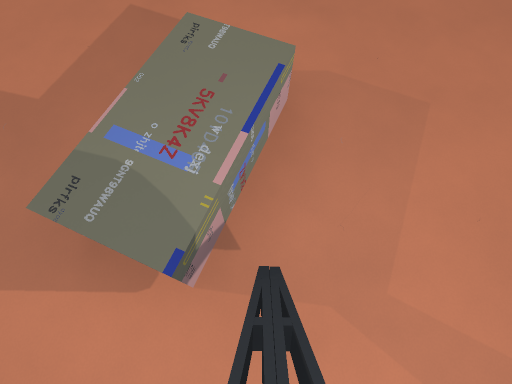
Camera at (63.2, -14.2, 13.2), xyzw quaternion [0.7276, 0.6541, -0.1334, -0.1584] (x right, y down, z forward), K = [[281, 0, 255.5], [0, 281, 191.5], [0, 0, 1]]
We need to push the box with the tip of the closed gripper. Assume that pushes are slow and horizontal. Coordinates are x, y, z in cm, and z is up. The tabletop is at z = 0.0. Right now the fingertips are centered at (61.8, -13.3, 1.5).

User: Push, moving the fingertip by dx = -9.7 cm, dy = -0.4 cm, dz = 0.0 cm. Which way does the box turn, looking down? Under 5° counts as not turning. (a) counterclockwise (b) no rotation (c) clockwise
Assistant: a
